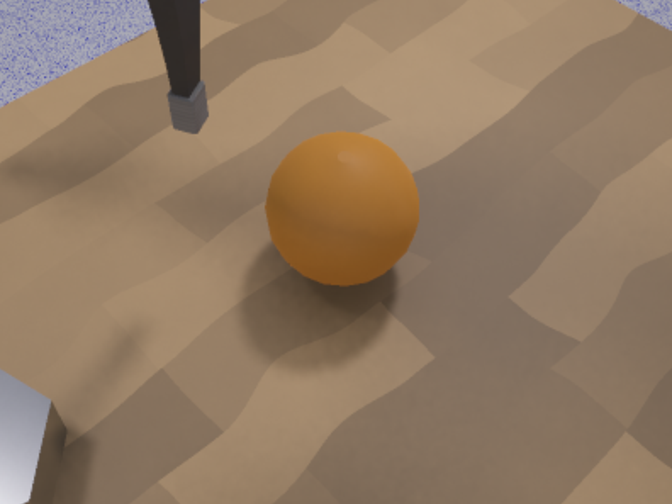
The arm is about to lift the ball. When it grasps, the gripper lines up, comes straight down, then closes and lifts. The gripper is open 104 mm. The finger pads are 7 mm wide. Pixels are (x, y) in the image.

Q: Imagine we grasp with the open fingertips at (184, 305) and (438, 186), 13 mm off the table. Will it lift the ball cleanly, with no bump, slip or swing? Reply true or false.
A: true
